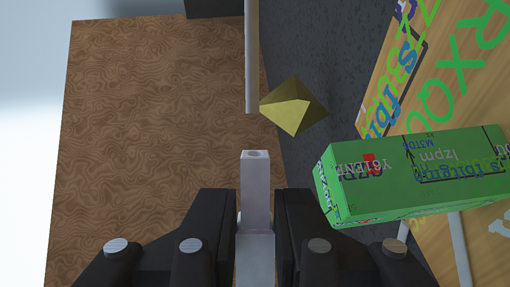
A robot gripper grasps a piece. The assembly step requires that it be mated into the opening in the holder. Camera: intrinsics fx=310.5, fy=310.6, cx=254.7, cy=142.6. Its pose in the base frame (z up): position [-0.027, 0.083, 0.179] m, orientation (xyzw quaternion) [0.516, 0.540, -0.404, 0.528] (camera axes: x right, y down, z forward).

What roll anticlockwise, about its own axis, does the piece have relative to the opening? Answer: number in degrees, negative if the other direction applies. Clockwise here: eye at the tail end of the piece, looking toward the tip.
-13
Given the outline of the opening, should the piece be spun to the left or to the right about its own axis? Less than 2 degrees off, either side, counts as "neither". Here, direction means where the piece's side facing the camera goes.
right
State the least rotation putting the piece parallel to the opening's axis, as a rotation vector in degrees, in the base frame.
[0, 0, -2]
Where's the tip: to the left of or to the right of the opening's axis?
left
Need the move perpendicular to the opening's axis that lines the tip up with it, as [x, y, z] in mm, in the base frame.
[0.0, 2.2, -0.5]
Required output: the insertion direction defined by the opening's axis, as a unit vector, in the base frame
[1.00, 0.00, 0.09]
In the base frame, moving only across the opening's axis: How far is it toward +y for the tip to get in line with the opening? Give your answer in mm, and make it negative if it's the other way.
2.2
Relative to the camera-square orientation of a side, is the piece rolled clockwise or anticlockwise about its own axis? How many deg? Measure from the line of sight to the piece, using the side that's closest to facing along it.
clockwise, 14 degrees
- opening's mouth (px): (255, 153)
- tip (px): (252, 113)
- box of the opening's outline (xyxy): [248, 150, 262, 156]
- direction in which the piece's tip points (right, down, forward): [0.01, 0.99, 0.11]
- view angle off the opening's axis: 80 degrees
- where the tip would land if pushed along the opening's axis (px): (252, 152)
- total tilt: 2 degrees
